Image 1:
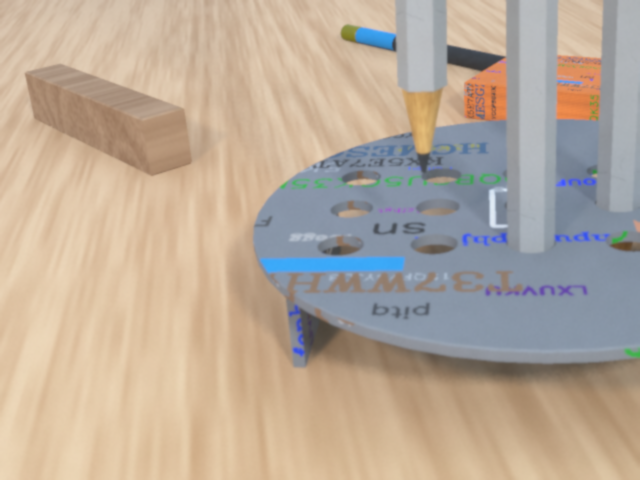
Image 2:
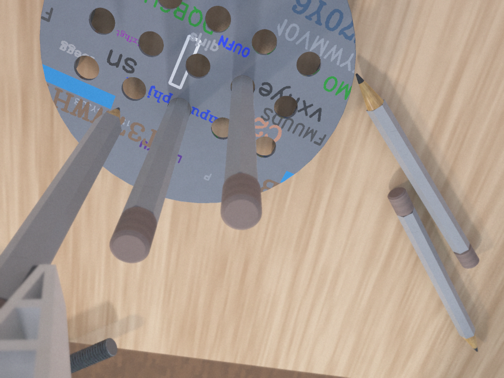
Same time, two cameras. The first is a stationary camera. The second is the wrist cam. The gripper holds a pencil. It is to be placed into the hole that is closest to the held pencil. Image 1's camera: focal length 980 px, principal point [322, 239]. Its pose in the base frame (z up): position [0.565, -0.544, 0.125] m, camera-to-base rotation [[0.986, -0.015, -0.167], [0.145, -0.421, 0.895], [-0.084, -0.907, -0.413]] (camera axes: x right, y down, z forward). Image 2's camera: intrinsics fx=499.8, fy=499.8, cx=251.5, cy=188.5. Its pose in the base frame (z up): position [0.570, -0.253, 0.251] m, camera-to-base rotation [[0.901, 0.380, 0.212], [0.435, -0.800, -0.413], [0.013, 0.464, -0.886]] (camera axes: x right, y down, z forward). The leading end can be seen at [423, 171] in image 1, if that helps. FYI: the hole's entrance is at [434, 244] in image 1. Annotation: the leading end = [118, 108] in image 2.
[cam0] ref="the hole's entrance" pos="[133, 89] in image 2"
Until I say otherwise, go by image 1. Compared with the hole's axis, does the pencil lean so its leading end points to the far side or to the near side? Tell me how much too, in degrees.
1° to the near side

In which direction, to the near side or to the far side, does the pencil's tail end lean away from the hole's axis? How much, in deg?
1° to the far side

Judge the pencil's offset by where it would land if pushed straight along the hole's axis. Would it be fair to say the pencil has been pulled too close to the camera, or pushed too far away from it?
pulled

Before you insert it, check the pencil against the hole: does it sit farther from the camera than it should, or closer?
Closer

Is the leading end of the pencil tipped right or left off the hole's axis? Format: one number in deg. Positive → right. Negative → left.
-1

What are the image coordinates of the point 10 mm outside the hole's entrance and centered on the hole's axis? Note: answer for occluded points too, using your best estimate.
[432, 204]

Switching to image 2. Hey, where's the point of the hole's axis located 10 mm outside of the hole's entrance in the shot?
[129, 95]

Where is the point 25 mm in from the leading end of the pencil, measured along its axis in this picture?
[105, 129]

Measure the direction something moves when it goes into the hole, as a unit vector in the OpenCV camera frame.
[-0.01, -0.46, 0.89]

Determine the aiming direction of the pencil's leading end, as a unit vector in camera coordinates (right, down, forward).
[-0.04, -0.46, 0.88]

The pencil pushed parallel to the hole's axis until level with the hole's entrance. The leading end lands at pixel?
[128, 94]

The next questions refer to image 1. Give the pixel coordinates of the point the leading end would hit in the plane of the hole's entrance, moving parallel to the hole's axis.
[427, 250]
